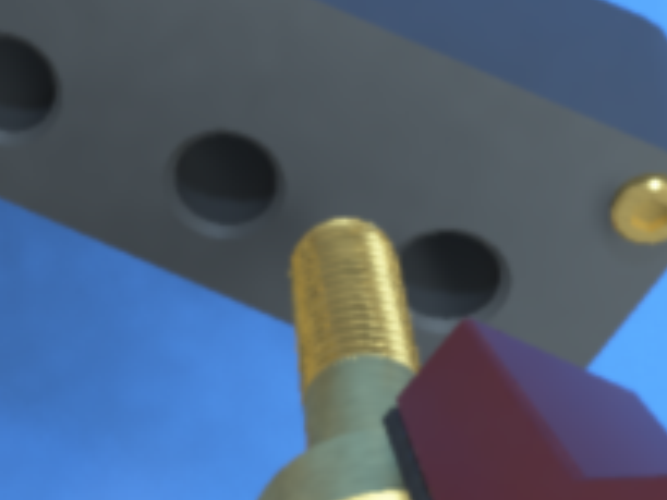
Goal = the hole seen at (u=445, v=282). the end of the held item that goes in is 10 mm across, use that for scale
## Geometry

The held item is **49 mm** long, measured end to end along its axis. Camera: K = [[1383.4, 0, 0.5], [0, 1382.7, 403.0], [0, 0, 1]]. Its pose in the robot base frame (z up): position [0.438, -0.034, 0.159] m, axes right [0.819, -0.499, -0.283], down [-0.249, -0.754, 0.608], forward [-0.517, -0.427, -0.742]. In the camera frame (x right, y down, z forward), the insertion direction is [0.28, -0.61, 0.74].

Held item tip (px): [342, 262]
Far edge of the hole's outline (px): [438, 324]
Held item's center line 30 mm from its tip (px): [370, 446]
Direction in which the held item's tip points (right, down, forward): [0.13, -0.56, 0.82]
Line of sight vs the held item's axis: 29°
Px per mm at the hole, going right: 10.0
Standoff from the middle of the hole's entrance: 13.0 mm
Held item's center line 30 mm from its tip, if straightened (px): [304, 464]
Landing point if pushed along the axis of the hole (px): [355, 194]
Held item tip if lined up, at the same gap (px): [439, 354]
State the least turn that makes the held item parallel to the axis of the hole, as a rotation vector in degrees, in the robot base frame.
[0, -10, 0]
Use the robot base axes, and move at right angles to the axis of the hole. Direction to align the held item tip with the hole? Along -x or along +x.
+x
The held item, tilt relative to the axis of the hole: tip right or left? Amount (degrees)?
Left, 9°
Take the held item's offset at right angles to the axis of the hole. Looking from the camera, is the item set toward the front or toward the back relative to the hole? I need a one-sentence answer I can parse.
It is set toward the front.
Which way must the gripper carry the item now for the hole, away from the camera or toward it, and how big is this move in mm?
Away from the camera, 9.4 mm.
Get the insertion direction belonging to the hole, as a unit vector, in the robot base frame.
[0.00, 0.00, -1.00]
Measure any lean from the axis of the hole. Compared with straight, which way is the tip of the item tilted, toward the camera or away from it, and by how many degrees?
Away from the camera, 4°
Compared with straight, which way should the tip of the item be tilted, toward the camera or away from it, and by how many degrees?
Toward the camera, 4°
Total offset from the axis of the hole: 13.8 mm
